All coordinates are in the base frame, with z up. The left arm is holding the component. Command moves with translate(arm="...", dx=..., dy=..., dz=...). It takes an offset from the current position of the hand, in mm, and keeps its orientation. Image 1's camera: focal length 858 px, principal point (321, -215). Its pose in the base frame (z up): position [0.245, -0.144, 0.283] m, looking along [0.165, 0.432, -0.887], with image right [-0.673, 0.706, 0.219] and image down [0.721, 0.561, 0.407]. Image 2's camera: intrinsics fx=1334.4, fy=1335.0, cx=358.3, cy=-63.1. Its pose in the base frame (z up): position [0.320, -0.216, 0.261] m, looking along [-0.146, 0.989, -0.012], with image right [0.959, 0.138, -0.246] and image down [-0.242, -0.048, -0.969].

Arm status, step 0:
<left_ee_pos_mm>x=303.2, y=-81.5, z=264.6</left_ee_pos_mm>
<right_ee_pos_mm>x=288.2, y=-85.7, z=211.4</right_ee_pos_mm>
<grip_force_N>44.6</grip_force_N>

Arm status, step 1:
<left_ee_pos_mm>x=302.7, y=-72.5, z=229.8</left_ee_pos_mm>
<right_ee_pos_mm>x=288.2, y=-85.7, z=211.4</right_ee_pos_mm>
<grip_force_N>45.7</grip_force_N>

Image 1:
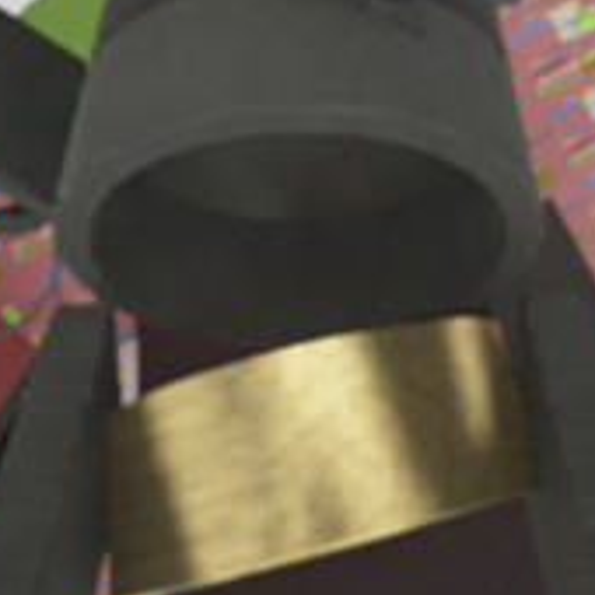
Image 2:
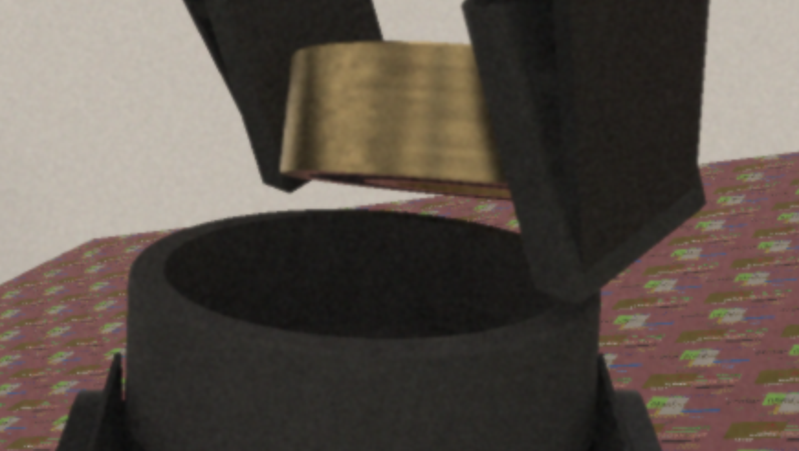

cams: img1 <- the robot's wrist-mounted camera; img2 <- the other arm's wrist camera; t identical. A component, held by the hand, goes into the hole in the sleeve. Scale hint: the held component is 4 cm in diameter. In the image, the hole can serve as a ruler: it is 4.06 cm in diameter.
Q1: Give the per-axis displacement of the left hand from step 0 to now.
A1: x=-0.5, y=9.0, z=-34.8
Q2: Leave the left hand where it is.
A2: translate(arm="left", dx=0.0, dy=0.0, dz=0.0)
